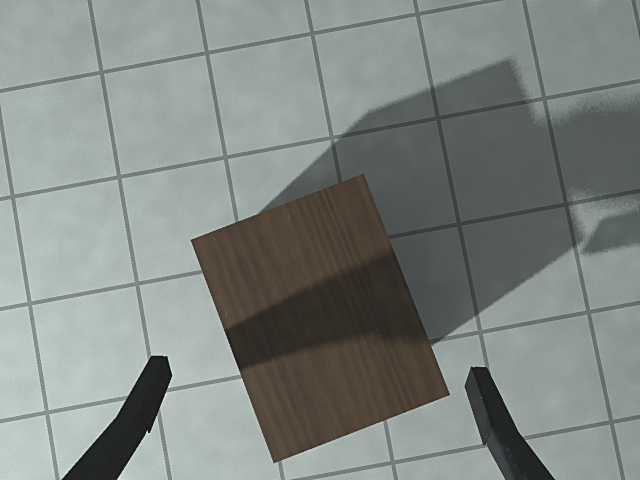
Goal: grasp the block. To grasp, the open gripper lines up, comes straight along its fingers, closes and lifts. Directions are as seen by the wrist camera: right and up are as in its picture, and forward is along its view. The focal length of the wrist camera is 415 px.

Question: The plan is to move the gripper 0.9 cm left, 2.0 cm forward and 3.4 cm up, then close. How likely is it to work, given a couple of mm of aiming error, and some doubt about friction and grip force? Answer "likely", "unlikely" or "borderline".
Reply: likely
